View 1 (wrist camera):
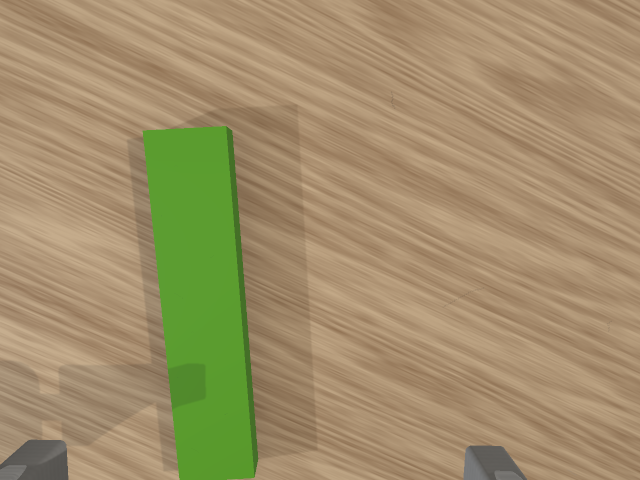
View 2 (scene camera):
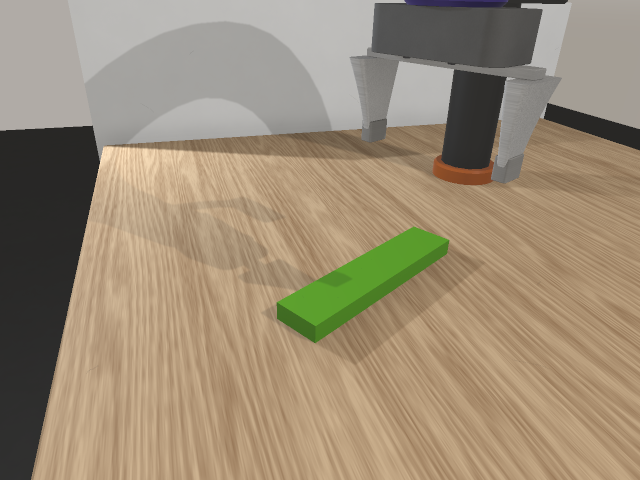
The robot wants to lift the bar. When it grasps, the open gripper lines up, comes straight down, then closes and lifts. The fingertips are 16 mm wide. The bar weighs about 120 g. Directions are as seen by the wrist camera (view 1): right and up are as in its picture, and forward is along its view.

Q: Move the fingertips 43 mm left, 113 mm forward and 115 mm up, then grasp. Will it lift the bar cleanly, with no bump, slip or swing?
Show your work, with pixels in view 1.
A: Open fingertips: (119, 137) and (309, 142)
Their height above the table: 6 mm
Way in: clear.
The fingers overlap it by 10 mm from their tips.
Width at the pads: 42 mm
Once gripped, the pads press on it head-on.
Weight: about 120 g
Center of mass: (205, 309), 94 mm horizontally from the middle of where it's gripped
The pads can hold that.
Answer: Yes.

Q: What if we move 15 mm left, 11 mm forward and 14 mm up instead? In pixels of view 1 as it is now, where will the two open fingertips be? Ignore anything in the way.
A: (42, 399) and (398, 405)
